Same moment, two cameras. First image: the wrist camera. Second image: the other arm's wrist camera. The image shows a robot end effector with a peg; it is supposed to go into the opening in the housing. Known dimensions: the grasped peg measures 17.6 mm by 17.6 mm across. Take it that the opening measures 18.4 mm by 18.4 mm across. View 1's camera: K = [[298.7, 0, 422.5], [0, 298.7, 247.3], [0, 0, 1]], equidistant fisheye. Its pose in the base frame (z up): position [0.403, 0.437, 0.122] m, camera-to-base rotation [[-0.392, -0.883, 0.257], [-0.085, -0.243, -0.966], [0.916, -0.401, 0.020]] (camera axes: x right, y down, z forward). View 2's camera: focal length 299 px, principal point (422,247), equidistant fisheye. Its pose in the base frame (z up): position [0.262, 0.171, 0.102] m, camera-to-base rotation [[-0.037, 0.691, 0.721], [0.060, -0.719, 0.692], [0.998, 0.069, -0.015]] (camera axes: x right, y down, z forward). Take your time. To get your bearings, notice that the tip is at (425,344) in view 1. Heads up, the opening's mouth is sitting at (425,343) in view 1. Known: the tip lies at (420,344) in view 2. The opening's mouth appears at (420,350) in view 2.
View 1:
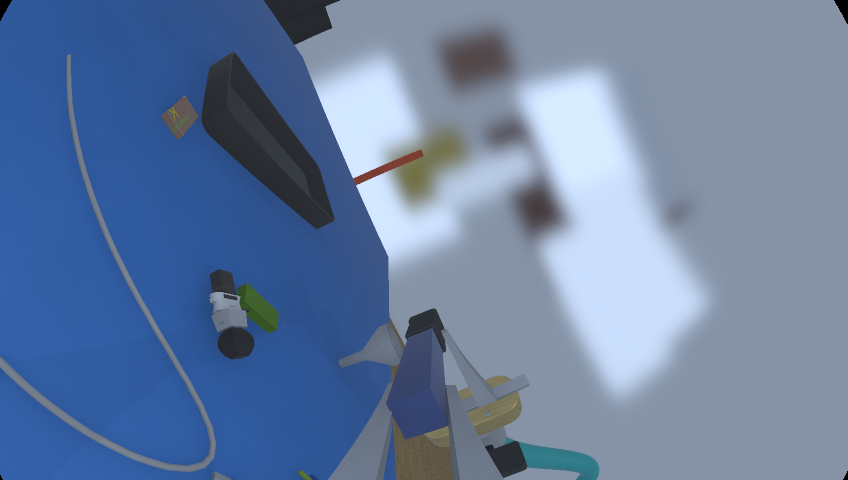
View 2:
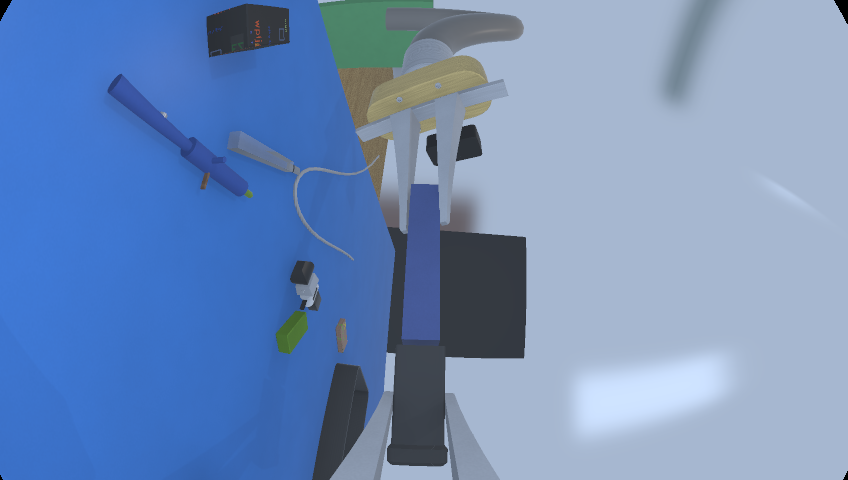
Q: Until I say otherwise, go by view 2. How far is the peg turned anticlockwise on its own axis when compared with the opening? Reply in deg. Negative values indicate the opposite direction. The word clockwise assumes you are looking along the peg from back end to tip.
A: 0
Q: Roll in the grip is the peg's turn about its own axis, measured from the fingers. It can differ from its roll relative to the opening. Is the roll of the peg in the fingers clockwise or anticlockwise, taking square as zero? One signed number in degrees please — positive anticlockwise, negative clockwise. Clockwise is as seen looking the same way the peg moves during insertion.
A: 25
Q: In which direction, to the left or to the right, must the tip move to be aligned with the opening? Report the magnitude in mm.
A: 0 mm
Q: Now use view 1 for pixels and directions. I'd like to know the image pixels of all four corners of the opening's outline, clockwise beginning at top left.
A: (408,336), (432,326), (443,349), (418,359)
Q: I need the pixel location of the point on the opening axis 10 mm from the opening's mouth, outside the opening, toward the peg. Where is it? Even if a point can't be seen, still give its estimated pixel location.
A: (425,347)
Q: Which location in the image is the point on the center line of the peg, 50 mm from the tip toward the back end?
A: (422,371)
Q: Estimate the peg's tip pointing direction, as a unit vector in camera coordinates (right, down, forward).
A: [0.04, 0.03, 1.00]
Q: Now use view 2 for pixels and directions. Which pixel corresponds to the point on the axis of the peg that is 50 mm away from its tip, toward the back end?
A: (423,255)
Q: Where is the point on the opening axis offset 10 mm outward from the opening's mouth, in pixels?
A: (421,330)
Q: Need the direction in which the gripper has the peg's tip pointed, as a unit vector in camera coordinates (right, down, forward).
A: [-0.03, 0.85, -0.52]
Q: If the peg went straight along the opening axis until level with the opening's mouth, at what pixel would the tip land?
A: (420,350)
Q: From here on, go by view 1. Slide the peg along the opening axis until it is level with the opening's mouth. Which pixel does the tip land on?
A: (425,342)
